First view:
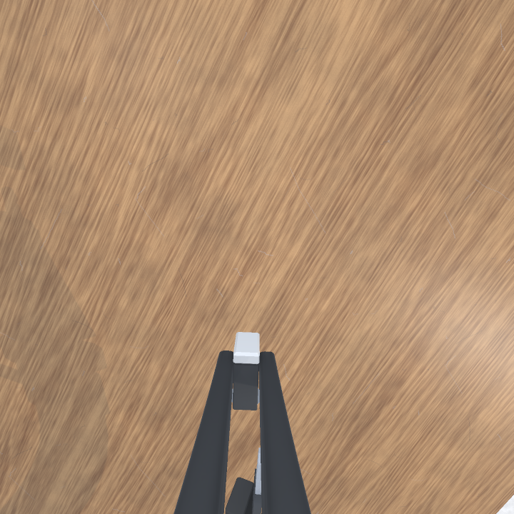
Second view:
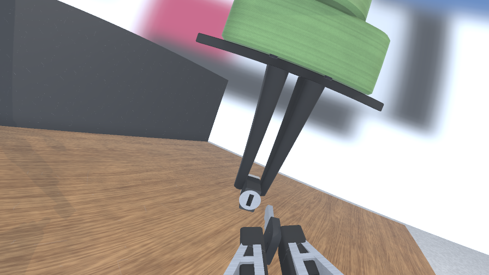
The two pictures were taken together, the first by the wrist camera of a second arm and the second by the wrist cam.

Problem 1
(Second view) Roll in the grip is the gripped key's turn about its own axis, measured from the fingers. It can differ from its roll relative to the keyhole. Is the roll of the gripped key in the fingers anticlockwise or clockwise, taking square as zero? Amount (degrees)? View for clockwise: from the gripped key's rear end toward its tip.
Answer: clockwise, 16°
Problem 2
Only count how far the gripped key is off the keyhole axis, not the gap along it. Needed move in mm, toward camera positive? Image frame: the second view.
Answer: -5 mm
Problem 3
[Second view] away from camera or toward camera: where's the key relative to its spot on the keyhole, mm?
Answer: toward camera, 5 mm
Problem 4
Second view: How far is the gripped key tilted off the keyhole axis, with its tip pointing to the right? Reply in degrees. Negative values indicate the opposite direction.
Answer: +2
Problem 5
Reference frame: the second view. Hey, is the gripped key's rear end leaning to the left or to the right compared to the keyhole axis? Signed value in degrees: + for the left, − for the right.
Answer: +2
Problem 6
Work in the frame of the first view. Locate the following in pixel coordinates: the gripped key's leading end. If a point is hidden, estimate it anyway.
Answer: (261, 450)
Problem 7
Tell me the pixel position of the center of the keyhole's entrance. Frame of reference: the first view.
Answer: (245, 395)
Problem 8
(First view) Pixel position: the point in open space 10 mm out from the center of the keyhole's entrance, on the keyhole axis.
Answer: (245, 412)
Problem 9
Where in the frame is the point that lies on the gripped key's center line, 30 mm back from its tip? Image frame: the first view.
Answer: (257, 496)
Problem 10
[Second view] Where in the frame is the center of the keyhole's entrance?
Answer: (249, 200)
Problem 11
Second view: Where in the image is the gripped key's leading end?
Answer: (267, 209)
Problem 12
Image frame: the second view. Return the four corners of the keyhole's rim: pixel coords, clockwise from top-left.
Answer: (249, 193), (254, 195), (250, 206), (245, 205)
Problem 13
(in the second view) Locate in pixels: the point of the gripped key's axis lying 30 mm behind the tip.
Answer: (270, 239)
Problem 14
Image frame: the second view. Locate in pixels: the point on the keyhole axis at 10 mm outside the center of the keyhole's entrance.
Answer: (249, 207)
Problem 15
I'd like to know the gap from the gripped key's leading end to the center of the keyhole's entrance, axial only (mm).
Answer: 22 mm
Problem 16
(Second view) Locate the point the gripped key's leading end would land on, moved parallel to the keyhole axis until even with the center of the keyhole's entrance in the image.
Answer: (265, 192)
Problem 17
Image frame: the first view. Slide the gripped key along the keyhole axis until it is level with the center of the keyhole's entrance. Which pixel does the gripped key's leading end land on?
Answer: (263, 411)
